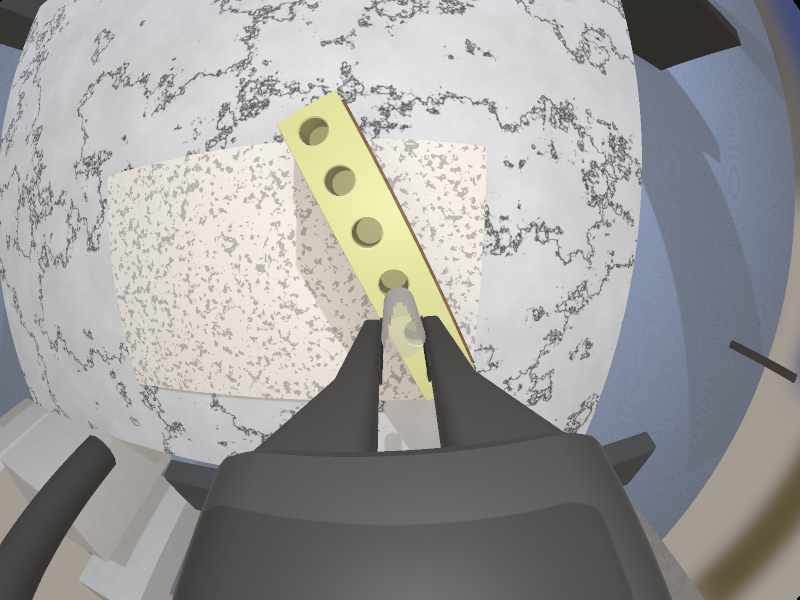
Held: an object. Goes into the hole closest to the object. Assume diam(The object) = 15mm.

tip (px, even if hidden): [399, 301]
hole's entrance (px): [393, 285]
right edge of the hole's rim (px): [408, 285]
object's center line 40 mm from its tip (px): [402, 328]
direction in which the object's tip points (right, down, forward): [-0.02, -0.25, 0.97]
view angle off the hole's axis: 15 degrees
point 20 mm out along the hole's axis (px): [393, 295]
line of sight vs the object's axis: 14 degrees
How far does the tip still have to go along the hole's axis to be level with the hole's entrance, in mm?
Hard to tell from nearly end-on: about 16 to 35 mm. A side view would help.
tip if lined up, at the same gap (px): [393, 297]
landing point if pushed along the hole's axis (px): [398, 288]
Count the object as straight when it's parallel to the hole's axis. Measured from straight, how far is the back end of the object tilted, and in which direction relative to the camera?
3°, toward the camera
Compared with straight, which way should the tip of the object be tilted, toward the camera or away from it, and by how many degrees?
Toward the camera, 3°
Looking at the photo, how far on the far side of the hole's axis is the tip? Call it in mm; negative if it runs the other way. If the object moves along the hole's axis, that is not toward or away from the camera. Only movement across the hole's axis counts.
1.9
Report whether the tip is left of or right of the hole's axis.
right
